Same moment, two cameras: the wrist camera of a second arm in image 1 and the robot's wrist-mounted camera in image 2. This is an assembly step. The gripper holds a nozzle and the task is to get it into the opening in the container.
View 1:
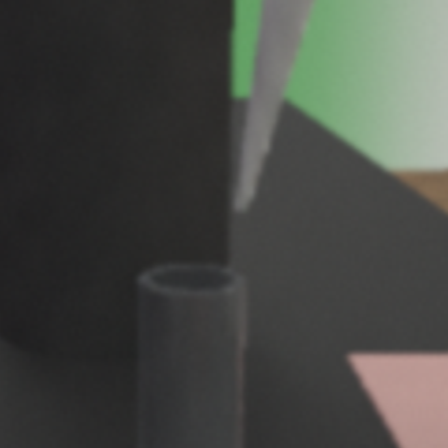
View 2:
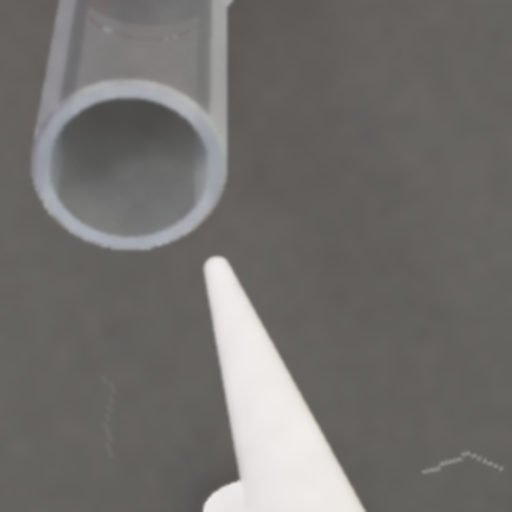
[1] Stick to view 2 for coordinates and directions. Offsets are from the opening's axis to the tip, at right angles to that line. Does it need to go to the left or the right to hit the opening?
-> left
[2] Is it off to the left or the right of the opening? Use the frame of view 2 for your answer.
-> right
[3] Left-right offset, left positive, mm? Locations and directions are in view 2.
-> -8.4 mm
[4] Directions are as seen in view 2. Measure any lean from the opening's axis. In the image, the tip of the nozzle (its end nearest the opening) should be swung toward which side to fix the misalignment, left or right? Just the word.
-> right
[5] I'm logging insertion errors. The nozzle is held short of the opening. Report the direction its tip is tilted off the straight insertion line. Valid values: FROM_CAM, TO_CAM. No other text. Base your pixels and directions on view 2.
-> TO_CAM
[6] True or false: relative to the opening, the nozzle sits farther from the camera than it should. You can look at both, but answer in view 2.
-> True
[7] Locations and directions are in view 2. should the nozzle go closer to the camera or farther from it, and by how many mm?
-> closer to the camera, 2.8 mm
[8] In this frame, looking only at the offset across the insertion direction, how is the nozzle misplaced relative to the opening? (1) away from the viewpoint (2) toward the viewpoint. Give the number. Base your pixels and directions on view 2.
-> 1
